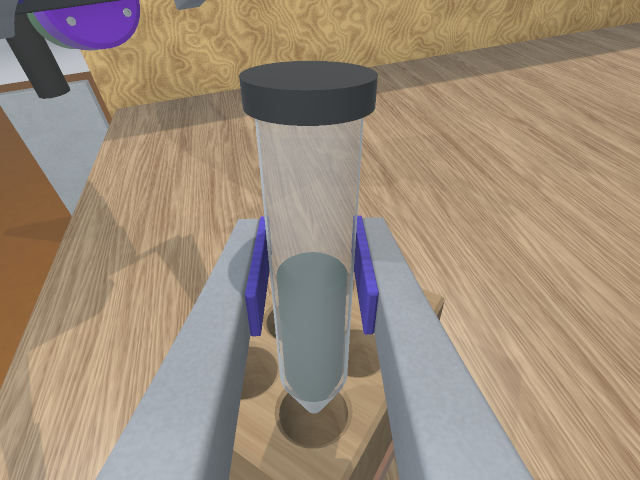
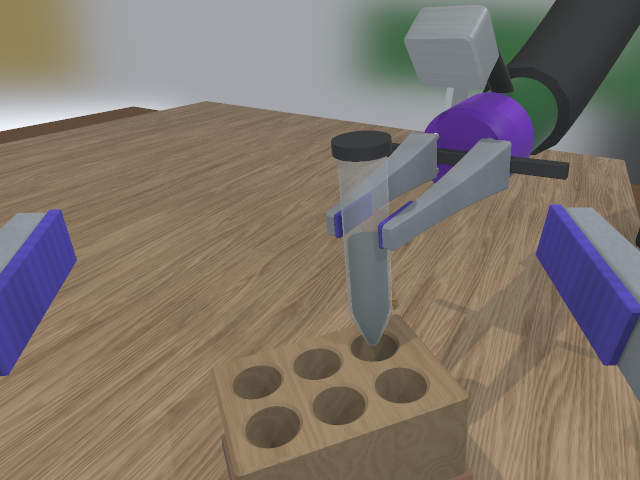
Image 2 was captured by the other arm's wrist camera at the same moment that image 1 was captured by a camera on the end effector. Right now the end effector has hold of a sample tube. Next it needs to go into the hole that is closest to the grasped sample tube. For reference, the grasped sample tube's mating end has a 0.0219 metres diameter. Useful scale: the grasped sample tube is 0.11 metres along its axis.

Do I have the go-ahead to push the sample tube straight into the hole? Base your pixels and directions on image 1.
Yes. It's lined up and straight, so slide it straight in.
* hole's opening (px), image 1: (313, 409)
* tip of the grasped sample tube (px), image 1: (314, 406)
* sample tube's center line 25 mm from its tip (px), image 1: (313, 360)
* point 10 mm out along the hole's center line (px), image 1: (313, 392)
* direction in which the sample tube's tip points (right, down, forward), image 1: [0.00, 0.82, 0.57]
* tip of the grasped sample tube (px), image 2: (372, 342)
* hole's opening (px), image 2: (373, 344)
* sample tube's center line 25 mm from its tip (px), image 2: (370, 303)
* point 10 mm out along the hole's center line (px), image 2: (372, 329)
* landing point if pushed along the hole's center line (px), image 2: (372, 344)
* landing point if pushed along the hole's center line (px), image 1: (314, 408)
